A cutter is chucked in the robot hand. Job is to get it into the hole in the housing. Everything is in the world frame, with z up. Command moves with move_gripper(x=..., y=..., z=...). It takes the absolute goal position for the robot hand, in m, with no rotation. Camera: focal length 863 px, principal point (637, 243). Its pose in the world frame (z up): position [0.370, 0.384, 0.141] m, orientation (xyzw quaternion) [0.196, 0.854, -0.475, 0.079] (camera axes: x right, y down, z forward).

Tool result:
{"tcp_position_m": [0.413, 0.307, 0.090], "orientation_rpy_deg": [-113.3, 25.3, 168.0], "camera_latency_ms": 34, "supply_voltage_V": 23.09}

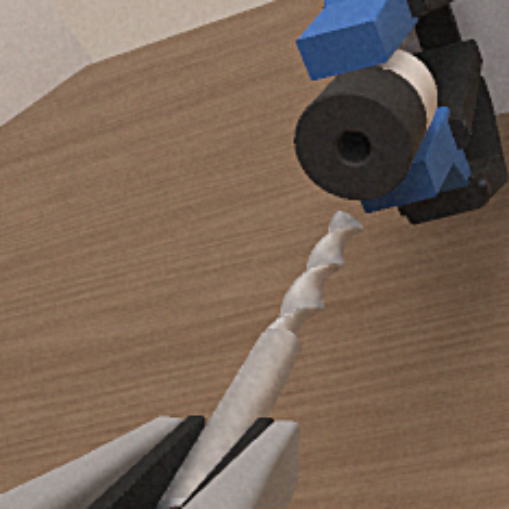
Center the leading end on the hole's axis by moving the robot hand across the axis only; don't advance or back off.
move_gripper(x=0.410, y=0.306, z=0.099)

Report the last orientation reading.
[-113.3, 25.3, 168.0]
